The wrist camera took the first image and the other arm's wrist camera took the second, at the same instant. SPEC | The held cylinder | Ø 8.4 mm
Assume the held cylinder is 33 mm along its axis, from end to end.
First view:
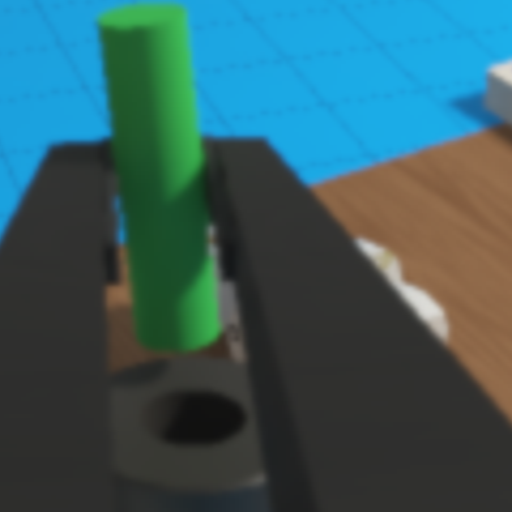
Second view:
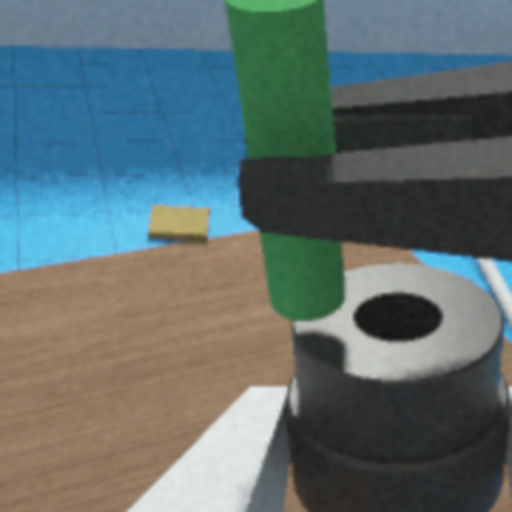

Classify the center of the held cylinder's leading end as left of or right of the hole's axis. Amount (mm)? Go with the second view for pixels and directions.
9.9 mm left

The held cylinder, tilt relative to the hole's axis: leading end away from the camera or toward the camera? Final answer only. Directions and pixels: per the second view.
Away

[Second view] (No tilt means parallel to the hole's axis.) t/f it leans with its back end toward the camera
true

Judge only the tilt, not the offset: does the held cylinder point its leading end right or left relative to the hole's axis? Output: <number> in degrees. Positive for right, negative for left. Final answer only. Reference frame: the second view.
1

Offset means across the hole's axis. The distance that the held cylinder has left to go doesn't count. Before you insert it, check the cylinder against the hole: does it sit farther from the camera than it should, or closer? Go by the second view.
Closer

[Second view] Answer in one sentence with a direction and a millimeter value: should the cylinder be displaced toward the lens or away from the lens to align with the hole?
It should be displaced 1.2 mm away from the lens.
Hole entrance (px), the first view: (193, 417)
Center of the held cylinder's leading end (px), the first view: (177, 332)
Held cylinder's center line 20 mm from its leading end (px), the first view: (156, 144)
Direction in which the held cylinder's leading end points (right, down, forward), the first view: [0.12, 0.94, 0.32]
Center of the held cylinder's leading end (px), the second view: (307, 296)
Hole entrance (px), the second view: (397, 316)
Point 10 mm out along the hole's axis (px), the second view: (397, 238)
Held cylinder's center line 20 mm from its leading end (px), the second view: (289, 130)
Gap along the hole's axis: 3.8 mm
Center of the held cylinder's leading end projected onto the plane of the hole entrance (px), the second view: (310, 325)
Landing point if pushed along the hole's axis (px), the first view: (177, 365)
